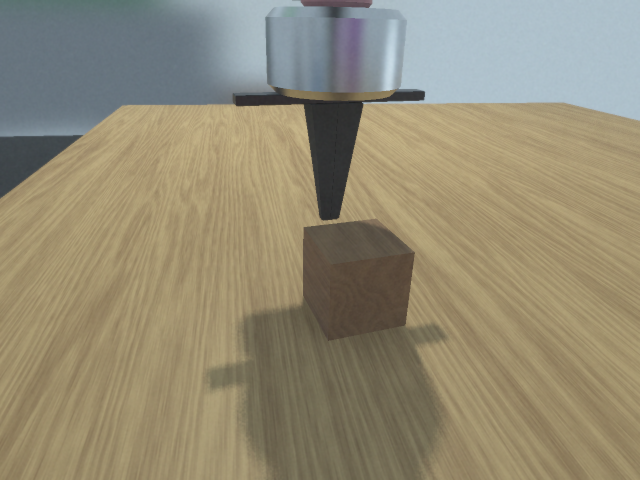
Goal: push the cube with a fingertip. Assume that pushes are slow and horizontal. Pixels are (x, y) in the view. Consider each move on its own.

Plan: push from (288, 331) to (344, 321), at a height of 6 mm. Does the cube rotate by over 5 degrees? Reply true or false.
true

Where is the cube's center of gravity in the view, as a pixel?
(353, 275)

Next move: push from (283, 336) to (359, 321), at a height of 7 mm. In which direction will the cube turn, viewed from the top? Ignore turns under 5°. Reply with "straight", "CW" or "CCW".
CCW

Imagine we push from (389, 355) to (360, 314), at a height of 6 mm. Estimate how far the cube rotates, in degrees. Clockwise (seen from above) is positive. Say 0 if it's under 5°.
0

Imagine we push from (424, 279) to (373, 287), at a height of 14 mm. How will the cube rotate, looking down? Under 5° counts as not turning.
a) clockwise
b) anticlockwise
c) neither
c

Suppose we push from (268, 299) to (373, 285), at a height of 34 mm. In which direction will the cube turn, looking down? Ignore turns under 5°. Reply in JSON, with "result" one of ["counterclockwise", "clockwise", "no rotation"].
{"result": "counterclockwise"}

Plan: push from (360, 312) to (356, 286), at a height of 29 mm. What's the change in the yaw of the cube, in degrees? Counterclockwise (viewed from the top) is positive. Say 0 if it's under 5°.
0

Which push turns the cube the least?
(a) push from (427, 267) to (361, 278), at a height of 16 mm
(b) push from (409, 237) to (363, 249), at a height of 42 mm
(b)

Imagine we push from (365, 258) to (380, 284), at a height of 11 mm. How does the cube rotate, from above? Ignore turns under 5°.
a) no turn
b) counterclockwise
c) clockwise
c

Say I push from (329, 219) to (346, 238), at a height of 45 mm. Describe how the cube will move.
It slides along with almost no turn.

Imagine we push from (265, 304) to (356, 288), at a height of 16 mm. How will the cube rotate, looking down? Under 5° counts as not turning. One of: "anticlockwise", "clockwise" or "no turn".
no turn
